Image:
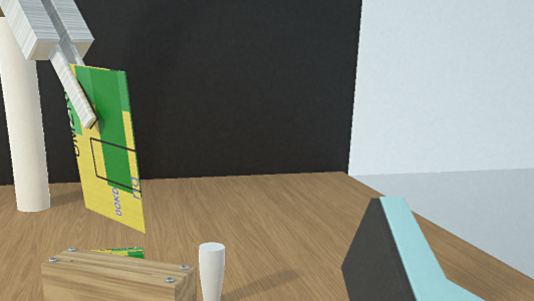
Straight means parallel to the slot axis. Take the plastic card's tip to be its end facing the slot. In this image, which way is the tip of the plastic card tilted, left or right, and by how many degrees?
Right, 5 degrees
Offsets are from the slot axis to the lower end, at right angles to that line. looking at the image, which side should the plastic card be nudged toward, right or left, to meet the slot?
left
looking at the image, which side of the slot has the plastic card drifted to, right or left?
right
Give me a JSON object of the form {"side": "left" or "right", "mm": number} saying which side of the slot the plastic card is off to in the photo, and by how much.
{"side": "right", "mm": 4}
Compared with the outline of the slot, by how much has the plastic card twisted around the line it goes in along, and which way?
Clockwise, 21°.
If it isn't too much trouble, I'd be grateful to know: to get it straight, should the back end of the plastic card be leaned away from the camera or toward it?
Away
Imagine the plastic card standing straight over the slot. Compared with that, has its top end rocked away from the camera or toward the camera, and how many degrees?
Toward the camera, 9 degrees.
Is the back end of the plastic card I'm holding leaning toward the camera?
Yes.
